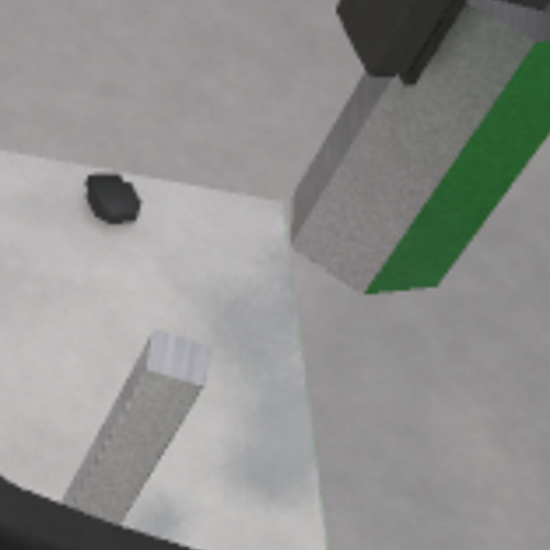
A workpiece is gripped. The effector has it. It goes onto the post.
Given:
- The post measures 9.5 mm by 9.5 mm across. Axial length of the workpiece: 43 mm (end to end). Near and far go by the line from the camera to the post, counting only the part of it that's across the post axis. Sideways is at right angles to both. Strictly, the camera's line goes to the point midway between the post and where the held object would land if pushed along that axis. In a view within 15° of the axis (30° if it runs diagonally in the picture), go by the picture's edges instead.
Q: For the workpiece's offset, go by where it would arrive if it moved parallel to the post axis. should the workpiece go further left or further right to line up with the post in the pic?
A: further left
